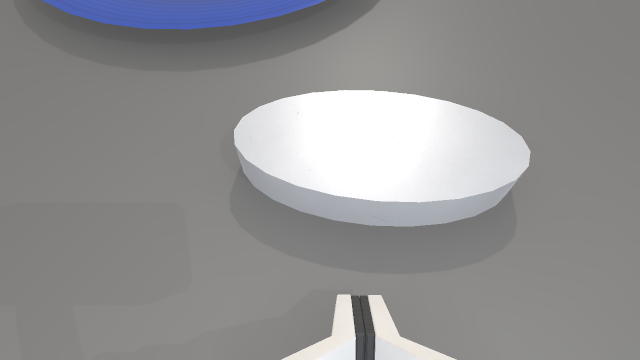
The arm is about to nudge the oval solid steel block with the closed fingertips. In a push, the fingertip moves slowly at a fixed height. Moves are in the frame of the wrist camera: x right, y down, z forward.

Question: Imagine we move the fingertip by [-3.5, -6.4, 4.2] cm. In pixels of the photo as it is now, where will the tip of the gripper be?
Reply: [265, 133]

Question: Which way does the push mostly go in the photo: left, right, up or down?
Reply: up

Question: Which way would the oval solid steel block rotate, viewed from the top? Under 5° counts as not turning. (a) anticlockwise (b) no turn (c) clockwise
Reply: c

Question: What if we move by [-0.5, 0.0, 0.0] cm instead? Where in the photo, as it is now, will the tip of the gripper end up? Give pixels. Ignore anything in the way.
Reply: [342, 323]

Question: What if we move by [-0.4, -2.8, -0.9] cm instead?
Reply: [347, 236]

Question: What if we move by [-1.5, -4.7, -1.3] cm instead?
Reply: [307, 169]

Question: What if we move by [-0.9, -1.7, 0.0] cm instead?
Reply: [330, 270]

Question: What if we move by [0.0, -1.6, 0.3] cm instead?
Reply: [357, 268]
